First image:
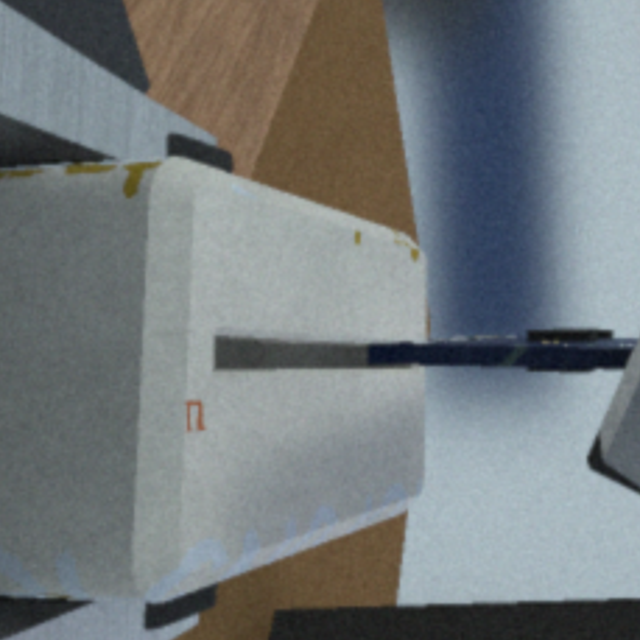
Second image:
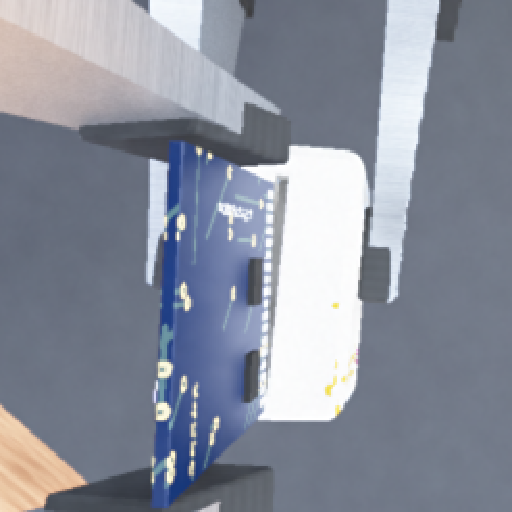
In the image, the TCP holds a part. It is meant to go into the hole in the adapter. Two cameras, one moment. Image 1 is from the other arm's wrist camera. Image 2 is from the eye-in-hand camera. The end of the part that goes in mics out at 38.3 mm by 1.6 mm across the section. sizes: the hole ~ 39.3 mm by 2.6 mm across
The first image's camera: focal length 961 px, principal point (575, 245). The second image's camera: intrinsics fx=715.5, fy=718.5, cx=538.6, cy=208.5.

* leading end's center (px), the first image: (437, 346)
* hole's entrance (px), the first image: (338, 355)
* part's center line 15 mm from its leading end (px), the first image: (592, 349)
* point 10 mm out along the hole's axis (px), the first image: (437, 354)
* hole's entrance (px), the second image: (270, 281)
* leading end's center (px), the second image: (264, 295)
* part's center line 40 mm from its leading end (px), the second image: (185, 316)
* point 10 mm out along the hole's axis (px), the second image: (260, 278)
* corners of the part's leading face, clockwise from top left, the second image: (263, 182), (273, 182), (265, 411), (255, 411)
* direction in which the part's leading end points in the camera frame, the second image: [-0.15, 0.06, 0.99]
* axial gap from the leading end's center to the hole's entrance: 9 mm
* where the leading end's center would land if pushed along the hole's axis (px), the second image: (273, 296)
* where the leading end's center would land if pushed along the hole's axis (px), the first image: (351, 348)

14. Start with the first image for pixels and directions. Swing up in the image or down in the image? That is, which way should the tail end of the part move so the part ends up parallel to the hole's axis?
up

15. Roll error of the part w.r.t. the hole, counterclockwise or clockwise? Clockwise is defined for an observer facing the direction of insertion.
counterclockwise

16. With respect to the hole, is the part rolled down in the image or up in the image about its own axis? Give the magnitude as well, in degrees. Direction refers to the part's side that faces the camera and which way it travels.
down, 3°

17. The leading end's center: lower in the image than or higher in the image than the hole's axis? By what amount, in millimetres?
higher, 1 mm

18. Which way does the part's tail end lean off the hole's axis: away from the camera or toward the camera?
away

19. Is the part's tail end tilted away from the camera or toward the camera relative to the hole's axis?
away

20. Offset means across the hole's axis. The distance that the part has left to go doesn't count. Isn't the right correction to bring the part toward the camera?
Yes

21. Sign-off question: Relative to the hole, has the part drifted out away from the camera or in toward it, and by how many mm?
Out away from the camera, 3 mm

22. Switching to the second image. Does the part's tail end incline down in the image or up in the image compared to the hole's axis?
down

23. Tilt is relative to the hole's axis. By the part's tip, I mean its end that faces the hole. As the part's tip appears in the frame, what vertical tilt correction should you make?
Tip tilted down
